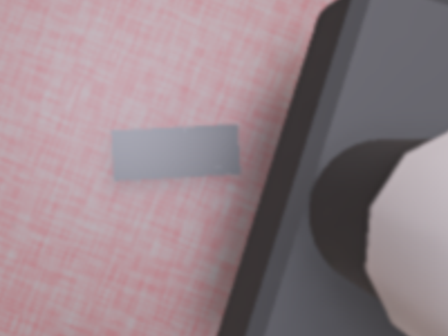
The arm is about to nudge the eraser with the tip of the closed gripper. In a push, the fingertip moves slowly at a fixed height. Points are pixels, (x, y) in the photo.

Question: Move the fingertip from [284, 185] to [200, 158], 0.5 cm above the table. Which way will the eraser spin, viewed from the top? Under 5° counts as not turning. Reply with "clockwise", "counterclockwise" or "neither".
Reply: neither
